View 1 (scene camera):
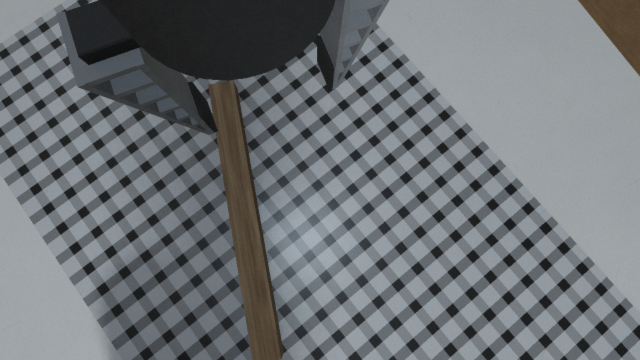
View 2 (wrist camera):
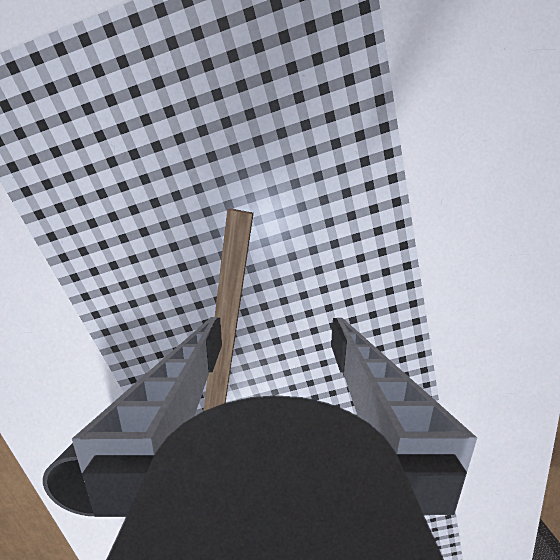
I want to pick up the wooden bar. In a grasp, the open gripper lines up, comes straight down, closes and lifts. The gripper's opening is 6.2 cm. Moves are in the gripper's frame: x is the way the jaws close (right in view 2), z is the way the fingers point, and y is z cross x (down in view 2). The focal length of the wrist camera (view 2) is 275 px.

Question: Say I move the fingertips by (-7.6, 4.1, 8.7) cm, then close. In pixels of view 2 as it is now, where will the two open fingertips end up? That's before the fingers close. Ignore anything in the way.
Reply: (158, 324) and (226, 325)

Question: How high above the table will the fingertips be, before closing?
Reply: 0.9 cm

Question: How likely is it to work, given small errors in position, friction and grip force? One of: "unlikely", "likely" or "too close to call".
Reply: unlikely

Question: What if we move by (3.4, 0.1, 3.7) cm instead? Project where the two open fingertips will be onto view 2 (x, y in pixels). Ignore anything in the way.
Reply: (280, 307) and (369, 307)

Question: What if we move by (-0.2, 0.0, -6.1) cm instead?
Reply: (180, 417) and (357, 417)

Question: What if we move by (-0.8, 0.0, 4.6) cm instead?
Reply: (222, 299) and (307, 300)

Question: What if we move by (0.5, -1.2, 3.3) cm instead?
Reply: (237, 290) and (330, 291)

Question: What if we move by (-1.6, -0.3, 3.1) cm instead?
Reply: (206, 303) and (299, 304)

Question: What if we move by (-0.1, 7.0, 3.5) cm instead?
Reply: (234, 390) and (315, 390)

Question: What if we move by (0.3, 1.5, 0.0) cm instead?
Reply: (228, 355) and (335, 355)
